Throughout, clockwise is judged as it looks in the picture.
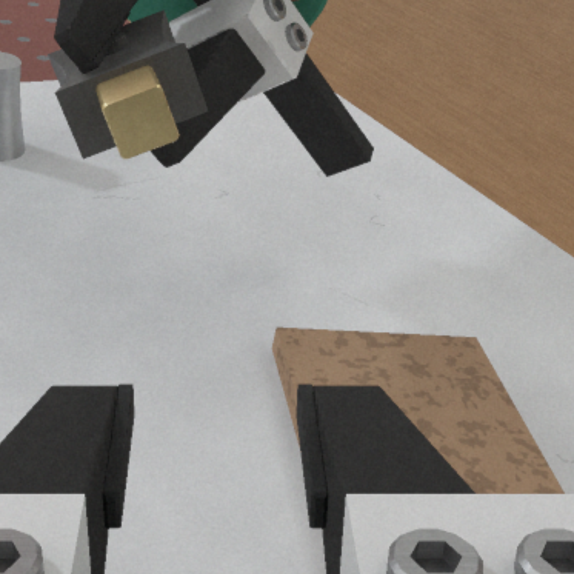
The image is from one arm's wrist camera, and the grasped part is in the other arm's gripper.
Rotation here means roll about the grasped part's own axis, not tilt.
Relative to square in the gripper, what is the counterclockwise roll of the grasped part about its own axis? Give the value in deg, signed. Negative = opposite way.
-19
